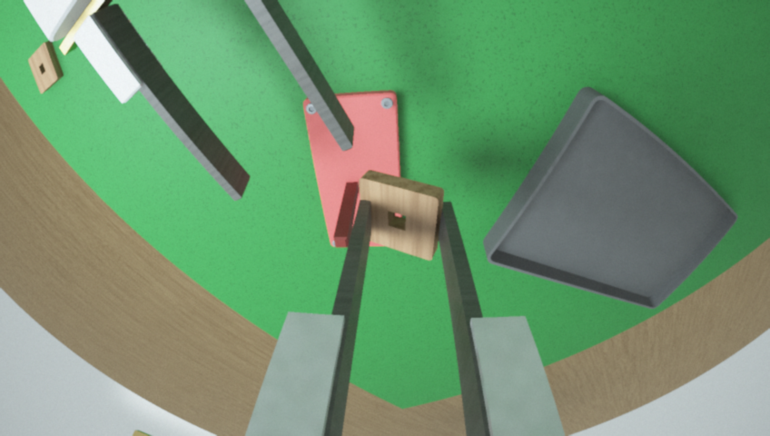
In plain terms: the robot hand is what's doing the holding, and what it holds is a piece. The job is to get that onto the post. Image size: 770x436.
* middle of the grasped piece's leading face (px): (403, 210)
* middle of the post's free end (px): (341, 243)
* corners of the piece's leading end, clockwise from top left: (367, 168), (444, 188), (437, 250), (370, 229)
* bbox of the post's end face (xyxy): [335, 240, 346, 247]
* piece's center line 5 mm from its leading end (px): (399, 217)
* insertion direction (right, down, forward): [0.03, -0.62, 0.79]
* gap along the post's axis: 8 mm
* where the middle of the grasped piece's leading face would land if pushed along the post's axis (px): (403, 200)
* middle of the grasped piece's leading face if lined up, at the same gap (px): (339, 254)

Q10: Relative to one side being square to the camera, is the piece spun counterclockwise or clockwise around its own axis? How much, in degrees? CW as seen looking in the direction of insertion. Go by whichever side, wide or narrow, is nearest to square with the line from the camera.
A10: counterclockwise, 26°

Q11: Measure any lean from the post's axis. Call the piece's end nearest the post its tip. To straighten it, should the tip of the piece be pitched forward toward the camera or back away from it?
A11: The tip should be pitched back away from the camera.

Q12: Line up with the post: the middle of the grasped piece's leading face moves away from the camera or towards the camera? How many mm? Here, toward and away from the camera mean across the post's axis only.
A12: away, 32 mm

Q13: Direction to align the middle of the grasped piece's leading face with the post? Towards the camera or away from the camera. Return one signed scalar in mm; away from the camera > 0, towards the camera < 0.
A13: 32

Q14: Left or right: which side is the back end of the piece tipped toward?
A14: Left

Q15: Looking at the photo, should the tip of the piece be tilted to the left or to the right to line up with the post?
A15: To the left.

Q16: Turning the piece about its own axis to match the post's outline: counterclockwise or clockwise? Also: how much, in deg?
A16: counterclockwise, 3°

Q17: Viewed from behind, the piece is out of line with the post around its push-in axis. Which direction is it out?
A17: Clockwise
